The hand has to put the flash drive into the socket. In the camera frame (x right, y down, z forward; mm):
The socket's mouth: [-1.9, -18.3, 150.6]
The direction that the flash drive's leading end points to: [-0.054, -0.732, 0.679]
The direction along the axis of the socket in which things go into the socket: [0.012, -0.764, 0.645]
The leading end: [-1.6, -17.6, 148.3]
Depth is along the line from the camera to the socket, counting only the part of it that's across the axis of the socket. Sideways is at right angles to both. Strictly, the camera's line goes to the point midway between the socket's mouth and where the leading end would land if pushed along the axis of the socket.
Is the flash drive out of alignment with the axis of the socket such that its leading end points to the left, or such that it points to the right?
Left
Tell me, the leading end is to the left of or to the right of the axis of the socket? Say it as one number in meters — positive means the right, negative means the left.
0.000
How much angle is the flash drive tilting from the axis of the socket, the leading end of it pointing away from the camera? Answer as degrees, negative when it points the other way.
3
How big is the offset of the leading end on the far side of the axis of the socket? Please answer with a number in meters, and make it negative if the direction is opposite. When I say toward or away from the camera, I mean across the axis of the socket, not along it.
-0.001
